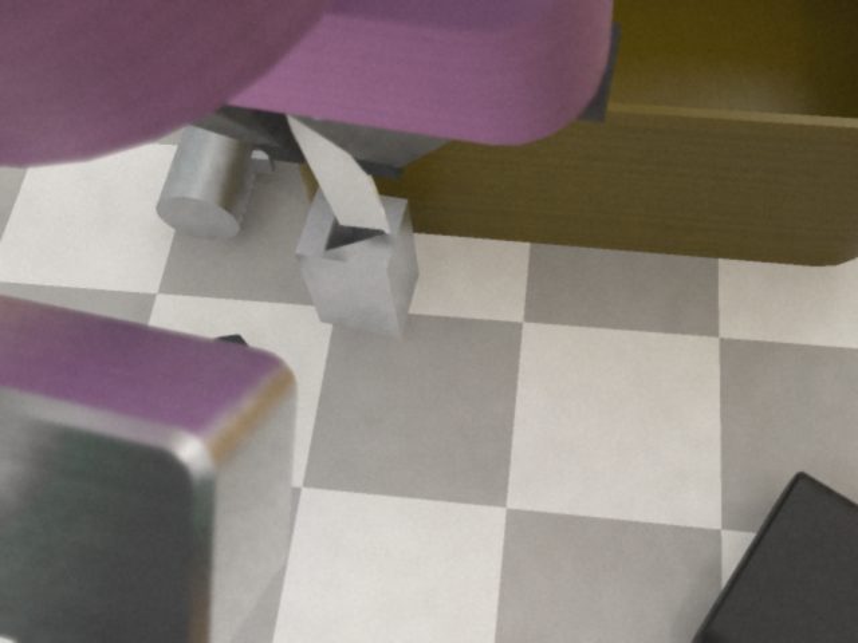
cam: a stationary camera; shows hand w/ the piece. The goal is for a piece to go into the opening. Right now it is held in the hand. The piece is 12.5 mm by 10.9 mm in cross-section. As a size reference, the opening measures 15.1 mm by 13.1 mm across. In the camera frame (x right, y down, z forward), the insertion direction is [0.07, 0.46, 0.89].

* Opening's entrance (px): (351, 226)
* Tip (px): (369, 215)
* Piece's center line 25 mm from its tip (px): (341, 153)
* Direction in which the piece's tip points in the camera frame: [0.18, 0.43, 0.88]
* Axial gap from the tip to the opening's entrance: 3 mm
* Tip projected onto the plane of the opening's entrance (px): (370, 222)
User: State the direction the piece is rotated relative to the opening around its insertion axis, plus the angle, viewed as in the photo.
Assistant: clockwise, 30°
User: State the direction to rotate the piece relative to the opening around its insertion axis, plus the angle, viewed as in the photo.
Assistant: counterclockwise, 30°
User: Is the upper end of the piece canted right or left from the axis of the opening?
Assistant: Left
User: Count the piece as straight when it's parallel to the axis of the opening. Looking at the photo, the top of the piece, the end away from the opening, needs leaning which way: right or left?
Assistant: right
